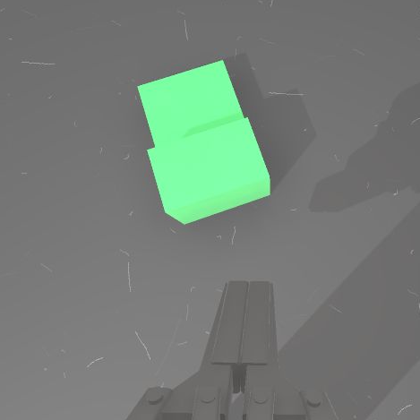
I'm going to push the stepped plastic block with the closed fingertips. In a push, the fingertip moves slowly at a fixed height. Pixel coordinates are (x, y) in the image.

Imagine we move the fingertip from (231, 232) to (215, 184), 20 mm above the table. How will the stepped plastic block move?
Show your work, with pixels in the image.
In the image, it goes mostly up.
The center of mass is at (206, 149).
The push's line passes through the center of mass.
Pushing up, through the center of mass, slides it with almost no turn.
Answer: It slides along with almost no turn.
